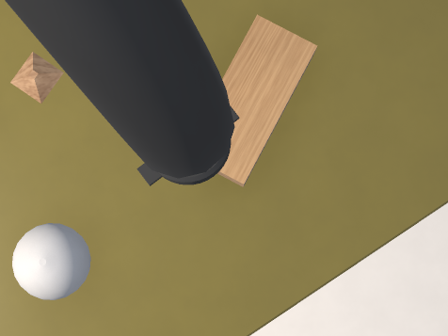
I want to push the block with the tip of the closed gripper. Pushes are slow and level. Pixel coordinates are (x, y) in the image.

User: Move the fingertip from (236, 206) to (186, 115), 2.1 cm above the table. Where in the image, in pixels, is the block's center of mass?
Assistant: (250, 101)

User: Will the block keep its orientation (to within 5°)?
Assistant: No.
